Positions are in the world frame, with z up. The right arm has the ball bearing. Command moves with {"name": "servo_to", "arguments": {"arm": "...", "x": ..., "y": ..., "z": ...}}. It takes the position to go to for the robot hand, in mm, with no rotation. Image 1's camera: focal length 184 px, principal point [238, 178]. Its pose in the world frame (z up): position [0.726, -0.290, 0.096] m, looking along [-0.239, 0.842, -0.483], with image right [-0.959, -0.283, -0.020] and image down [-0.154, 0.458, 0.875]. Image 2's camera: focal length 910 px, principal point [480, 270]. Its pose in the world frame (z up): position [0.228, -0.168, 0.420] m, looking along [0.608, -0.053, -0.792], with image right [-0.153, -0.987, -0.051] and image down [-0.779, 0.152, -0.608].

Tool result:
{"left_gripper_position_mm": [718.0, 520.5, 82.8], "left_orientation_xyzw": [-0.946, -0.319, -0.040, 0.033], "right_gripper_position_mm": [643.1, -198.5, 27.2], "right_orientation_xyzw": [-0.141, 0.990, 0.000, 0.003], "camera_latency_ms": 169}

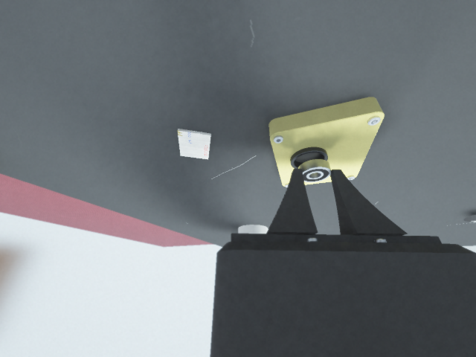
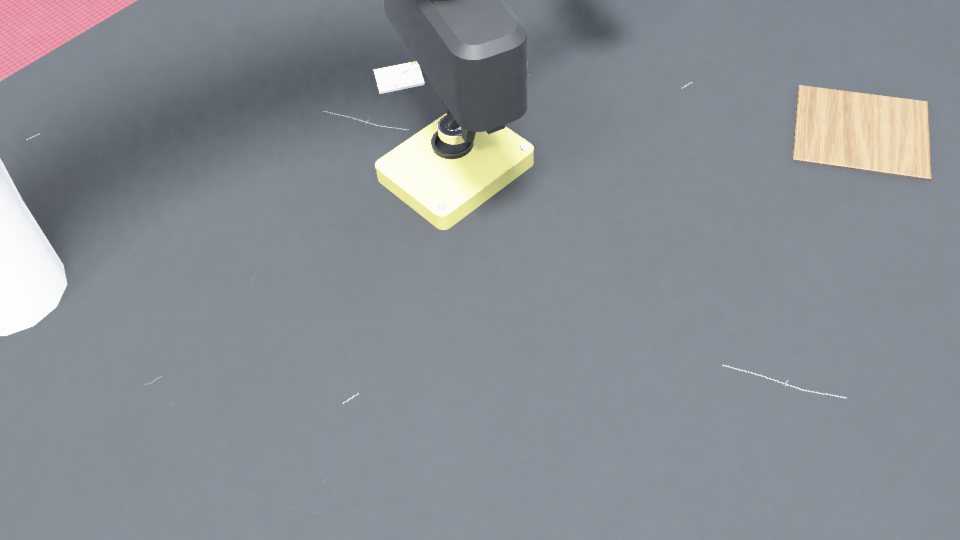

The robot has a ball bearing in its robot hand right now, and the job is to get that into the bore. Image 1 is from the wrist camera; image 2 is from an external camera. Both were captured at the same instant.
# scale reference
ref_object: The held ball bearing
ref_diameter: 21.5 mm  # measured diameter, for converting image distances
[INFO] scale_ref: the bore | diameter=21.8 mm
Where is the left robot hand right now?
[718.0, 520.5, 82.8]
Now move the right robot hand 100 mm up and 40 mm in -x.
{"name": "servo_to", "arguments": {"arm": "right", "x": 603.1, "y": -198.5, "z": 127.2}}
